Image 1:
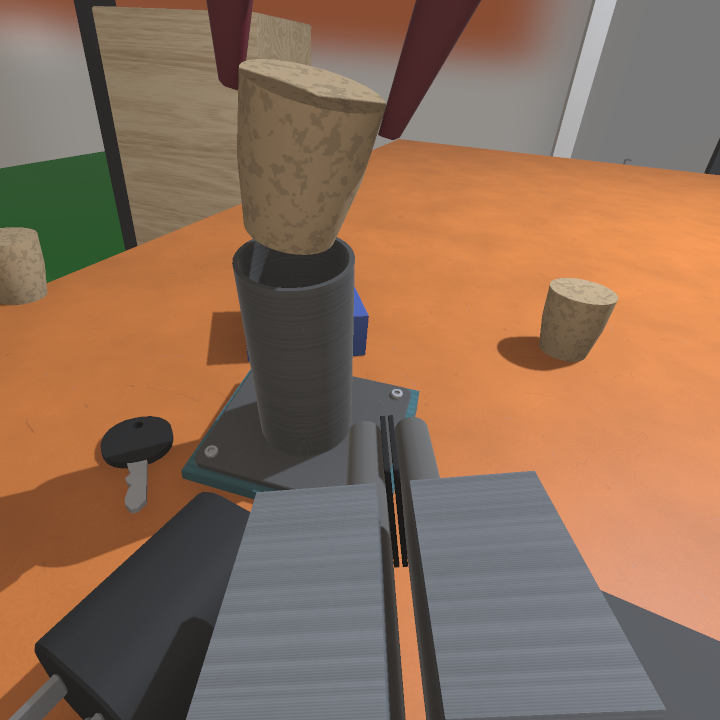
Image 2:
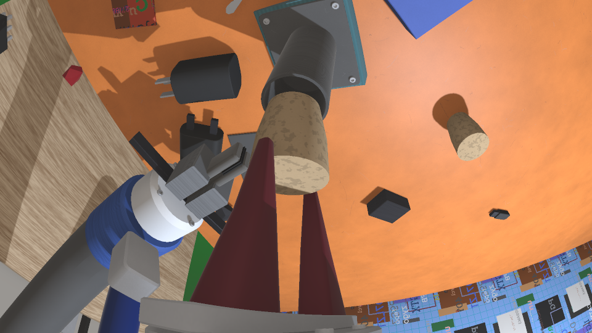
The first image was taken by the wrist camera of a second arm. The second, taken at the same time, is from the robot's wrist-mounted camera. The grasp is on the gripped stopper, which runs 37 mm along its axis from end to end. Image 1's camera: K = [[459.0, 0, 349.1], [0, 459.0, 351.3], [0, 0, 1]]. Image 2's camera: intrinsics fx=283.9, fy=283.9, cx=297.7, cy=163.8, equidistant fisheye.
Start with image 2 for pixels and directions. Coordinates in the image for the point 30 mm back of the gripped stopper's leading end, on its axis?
(289, 163)

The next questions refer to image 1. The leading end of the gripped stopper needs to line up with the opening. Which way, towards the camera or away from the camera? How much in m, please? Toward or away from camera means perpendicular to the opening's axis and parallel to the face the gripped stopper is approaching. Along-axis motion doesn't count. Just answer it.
towards, 0.0018 m

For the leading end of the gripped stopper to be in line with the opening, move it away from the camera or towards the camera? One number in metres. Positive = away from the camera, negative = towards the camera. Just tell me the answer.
-0.0018

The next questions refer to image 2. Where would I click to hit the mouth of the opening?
(294, 103)

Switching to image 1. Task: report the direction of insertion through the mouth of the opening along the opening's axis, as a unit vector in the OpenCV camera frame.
[-0.01, 0.75, 0.66]

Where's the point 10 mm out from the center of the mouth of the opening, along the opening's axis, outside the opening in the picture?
(291, 224)

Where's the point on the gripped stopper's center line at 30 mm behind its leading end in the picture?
(309, 116)

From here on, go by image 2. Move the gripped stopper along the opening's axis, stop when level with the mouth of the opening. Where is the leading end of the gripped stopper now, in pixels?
(296, 101)

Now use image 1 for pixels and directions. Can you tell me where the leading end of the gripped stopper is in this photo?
(290, 229)

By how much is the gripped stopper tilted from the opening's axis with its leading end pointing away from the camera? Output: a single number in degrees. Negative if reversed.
3

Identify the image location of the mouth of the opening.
(294, 257)

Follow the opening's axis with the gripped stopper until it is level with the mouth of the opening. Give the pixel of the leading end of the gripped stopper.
(292, 254)

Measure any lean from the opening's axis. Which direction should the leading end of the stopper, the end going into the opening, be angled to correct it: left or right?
right

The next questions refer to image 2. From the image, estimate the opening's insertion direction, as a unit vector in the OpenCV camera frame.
[0.16, -0.73, 0.67]

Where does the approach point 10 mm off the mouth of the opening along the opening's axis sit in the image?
(290, 115)

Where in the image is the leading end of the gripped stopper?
(293, 110)

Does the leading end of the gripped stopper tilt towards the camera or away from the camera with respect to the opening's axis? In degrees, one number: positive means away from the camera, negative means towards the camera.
-10

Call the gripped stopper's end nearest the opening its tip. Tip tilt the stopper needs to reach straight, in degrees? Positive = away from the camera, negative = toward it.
+10°
